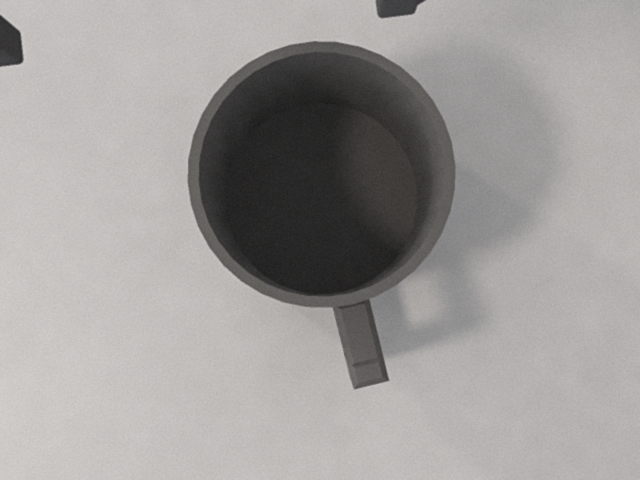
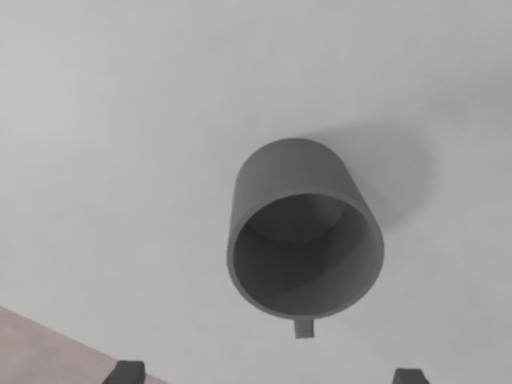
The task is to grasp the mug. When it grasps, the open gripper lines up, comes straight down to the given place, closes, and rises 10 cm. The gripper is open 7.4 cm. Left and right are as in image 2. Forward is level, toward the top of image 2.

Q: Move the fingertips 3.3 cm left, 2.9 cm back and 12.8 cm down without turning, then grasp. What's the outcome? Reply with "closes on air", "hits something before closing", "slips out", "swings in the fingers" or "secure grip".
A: secure grip
